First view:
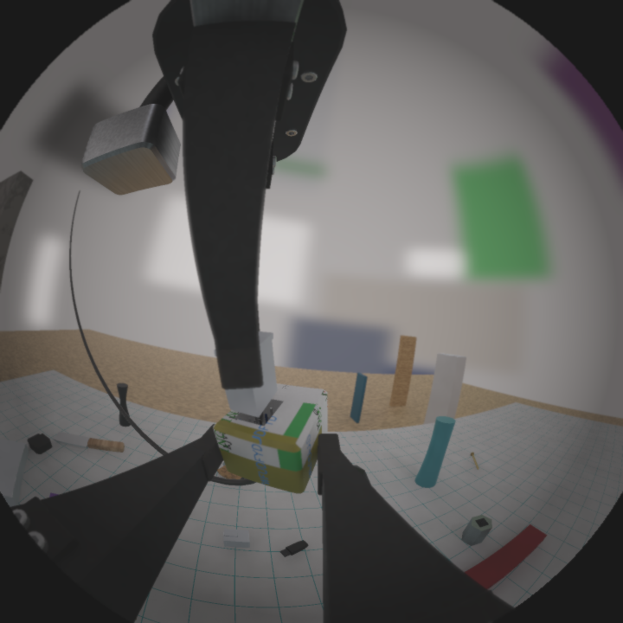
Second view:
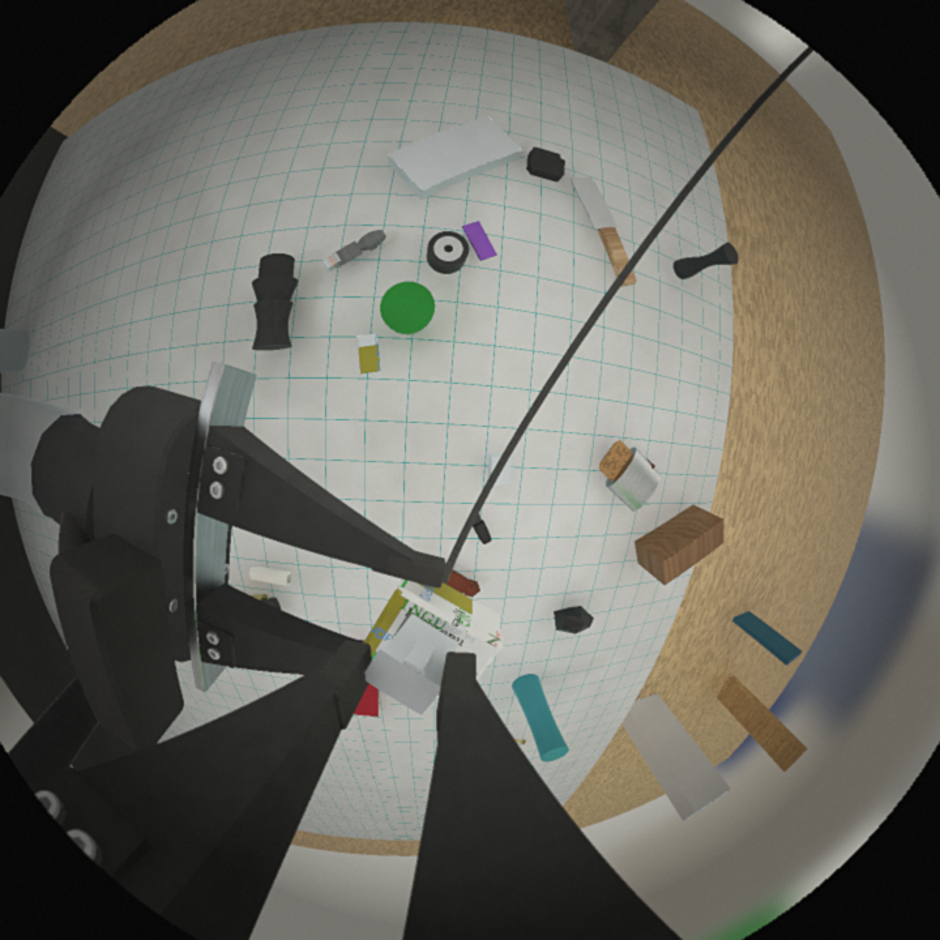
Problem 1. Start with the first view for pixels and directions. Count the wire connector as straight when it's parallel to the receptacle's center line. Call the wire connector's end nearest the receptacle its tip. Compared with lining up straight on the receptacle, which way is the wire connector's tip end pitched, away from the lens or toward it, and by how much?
Away from the lens, 7.2°

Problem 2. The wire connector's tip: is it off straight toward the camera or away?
Away, by 7.2°.

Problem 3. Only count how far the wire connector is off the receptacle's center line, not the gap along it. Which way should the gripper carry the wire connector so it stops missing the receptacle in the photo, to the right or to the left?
It should carry it to the right.

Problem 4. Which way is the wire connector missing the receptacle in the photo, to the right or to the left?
It's missing it to the left.

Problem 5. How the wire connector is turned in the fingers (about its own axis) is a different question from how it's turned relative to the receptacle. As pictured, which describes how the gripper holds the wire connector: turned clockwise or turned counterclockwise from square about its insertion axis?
It's held turned clockwise from square.

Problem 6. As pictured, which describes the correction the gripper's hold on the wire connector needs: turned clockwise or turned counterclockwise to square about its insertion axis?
It needs to be turned counterclockwise.

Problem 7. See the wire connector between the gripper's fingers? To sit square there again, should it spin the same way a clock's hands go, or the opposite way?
It should spin the opposite way to a clock's hands, by 28.9°.

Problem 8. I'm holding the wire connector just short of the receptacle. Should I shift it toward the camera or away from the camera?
I should shift it toward the camera.

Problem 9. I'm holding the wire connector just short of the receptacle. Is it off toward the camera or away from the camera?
It's off away from the camera.
